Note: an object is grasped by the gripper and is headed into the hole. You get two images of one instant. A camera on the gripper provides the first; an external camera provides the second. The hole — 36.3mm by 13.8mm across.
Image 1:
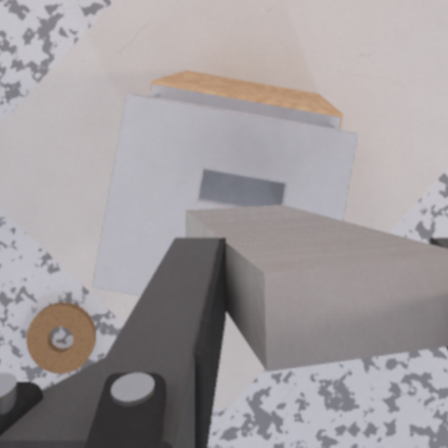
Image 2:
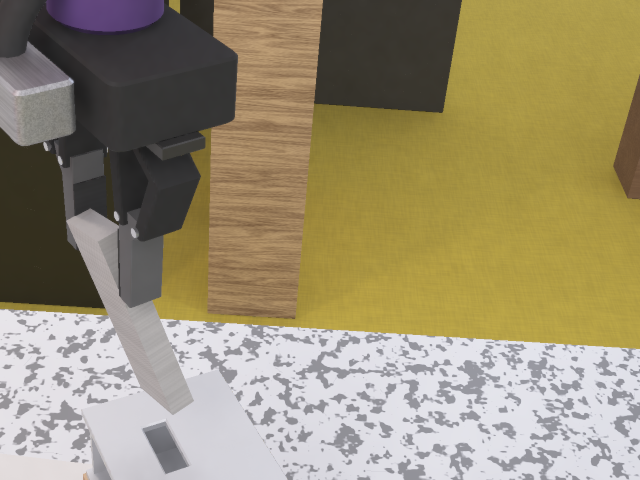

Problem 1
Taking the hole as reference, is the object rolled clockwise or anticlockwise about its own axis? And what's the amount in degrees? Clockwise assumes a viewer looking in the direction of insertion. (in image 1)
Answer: 10° anticlockwise
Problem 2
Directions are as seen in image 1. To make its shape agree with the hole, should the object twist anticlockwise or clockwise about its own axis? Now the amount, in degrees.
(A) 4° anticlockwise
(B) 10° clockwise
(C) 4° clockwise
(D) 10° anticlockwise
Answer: B
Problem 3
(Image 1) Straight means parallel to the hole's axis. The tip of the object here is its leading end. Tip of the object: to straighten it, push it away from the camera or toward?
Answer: Toward
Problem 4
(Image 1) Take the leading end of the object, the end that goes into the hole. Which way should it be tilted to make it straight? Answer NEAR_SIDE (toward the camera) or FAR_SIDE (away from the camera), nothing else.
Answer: NEAR_SIDE
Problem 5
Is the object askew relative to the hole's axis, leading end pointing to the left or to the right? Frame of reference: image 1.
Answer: Left
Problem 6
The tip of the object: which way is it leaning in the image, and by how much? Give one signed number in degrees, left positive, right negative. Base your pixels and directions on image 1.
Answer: 13°
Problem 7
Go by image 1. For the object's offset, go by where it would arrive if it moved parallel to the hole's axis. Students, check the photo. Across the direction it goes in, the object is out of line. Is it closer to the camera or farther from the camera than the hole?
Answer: Farther
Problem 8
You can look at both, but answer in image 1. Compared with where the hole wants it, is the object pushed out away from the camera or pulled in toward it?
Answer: Pushed out
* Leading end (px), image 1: (236, 227)
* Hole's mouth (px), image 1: (241, 192)
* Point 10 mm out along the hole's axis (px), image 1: (240, 199)
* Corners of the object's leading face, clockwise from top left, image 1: (185, 210), (283, 204), (285, 243), (185, 250)
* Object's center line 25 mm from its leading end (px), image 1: (252, 236)
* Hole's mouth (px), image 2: (165, 445)
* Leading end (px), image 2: (167, 394)
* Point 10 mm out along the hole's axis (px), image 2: (165, 432)
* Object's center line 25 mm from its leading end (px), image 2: (151, 358)
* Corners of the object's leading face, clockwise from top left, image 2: (141, 387), (161, 374), (194, 401), (173, 415)
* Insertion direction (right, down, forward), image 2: [-0.08, 0.81, 0.58]
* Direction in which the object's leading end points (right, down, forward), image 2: [0.25, 0.83, 0.51]
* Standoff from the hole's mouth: 38.6 mm
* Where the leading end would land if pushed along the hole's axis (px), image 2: (167, 445)
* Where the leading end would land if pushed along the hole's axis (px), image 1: (241, 195)
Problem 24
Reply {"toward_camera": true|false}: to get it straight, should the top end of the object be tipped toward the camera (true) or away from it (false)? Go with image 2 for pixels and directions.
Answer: {"toward_camera": true}
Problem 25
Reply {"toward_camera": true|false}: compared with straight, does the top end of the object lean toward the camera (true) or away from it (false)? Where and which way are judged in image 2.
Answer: {"toward_camera": false}
